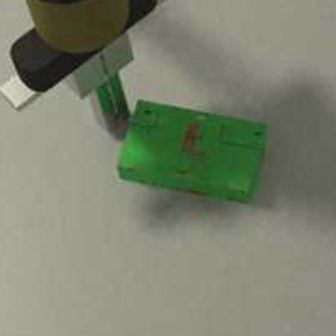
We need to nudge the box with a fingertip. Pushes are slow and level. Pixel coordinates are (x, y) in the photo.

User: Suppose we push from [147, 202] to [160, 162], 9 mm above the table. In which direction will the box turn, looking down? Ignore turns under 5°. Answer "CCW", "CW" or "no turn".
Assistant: CW
